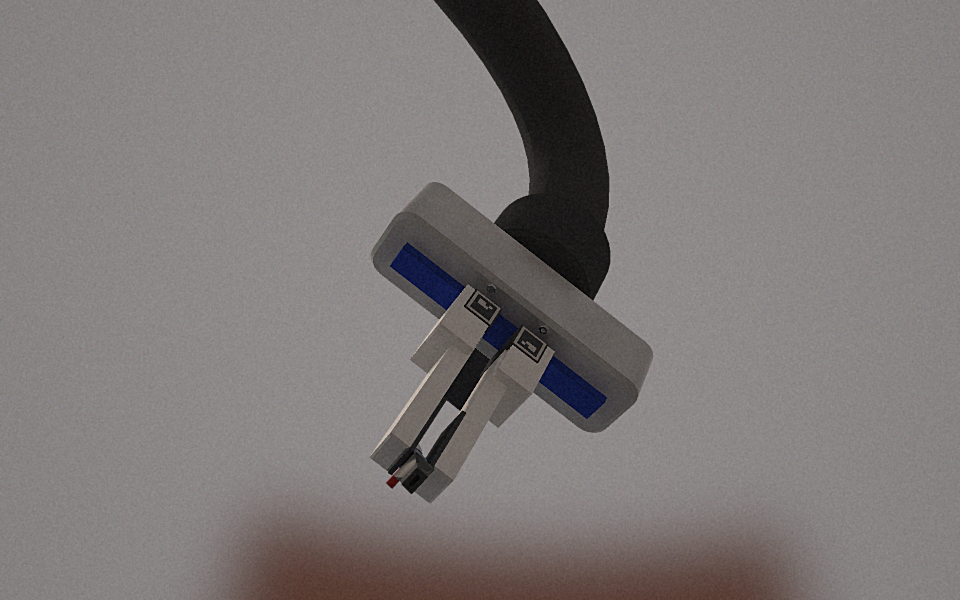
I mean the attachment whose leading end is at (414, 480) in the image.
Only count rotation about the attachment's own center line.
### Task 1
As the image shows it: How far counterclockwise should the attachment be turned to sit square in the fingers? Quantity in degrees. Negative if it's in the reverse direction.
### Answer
6

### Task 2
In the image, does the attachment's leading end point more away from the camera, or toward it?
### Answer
Toward

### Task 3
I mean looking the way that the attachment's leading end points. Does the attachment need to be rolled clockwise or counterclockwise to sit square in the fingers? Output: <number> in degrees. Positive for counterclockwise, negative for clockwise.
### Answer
-6

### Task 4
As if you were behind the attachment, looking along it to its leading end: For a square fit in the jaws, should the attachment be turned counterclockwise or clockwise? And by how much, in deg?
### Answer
6° clockwise
